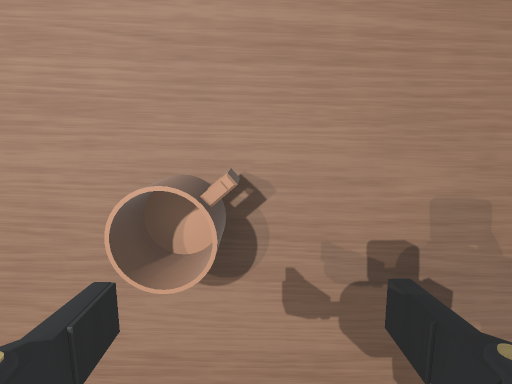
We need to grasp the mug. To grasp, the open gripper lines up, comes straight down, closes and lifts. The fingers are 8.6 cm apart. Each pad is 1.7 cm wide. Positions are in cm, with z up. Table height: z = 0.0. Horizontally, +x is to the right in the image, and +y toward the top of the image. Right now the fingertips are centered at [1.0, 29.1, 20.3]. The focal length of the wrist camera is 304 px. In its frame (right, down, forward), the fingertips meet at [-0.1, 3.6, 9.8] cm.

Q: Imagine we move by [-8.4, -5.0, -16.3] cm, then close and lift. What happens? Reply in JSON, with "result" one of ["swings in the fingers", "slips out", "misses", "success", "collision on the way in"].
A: {"result": "collision on the way in"}

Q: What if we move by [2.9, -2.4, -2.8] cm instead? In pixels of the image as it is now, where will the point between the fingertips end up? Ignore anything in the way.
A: [320, 321]

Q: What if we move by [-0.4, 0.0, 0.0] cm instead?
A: [239, 305]

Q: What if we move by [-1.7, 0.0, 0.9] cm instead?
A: [193, 321]

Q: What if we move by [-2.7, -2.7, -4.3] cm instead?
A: [195, 309]

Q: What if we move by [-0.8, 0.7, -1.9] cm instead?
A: [230, 261]
